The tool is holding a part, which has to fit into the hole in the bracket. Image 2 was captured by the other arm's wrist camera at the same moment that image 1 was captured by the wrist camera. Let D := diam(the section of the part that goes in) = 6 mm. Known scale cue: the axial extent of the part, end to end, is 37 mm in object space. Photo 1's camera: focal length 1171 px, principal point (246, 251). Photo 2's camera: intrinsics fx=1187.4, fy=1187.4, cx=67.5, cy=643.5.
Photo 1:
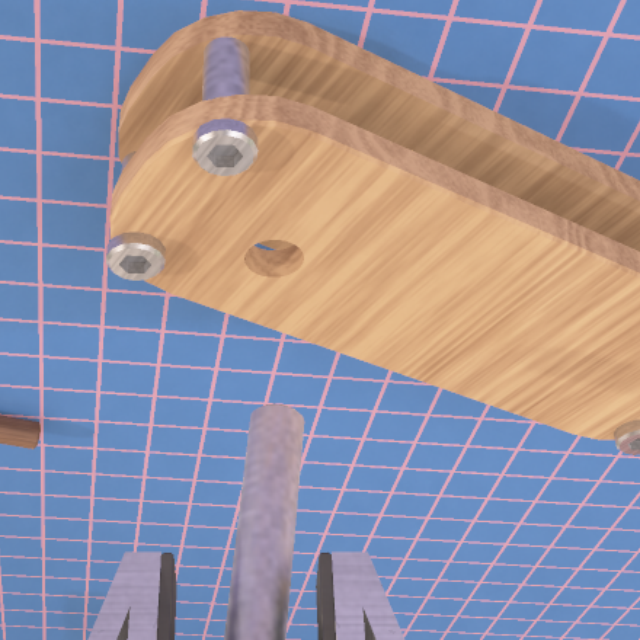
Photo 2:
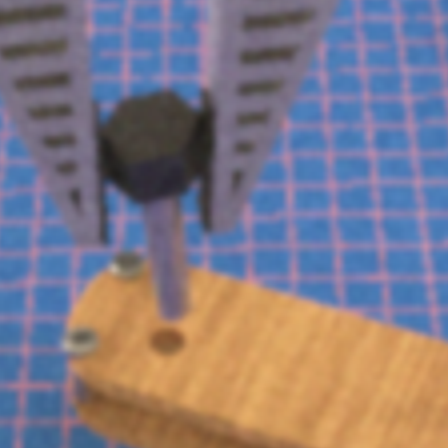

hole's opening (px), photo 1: (274, 258)
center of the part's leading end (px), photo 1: (277, 416)
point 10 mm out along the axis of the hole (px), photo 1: (275, 330)
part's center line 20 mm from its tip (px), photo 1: (260, 589)
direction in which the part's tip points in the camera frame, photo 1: [0.10, -0.77, 0.63]
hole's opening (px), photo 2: (168, 342)
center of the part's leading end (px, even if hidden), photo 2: (175, 309)
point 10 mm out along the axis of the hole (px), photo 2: (168, 302)
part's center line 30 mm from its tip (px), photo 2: (155, 164)
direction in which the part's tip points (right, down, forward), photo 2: [0.18, 0.45, 0.88]
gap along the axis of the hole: 0.016 m
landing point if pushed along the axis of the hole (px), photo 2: (174, 374)
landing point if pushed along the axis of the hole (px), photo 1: (275, 299)
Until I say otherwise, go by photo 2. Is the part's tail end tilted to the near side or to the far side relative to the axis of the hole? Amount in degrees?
near side, 1°
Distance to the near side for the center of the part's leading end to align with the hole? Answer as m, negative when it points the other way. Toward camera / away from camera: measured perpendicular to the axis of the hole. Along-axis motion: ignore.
-0.008
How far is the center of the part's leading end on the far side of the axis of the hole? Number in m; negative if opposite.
-0.008
